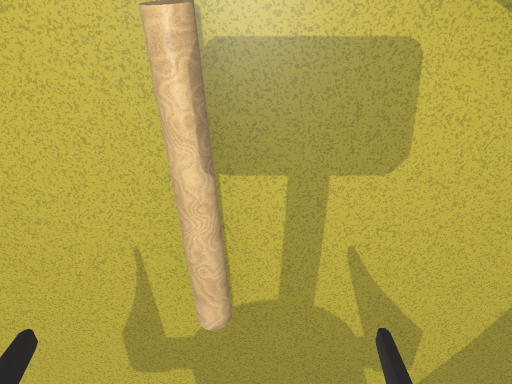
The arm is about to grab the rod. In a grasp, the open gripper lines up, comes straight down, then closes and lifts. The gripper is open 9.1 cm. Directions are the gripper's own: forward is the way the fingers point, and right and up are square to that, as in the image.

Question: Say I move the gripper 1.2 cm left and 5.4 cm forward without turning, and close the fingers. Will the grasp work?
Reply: No.

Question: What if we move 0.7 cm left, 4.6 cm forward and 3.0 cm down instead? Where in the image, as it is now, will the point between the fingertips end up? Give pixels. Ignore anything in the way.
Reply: (207, 289)

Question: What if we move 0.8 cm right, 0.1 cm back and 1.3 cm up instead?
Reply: (234, 302)

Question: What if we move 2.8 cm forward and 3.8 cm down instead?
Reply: (221, 338)

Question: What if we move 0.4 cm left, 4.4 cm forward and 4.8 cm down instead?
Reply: (215, 323)
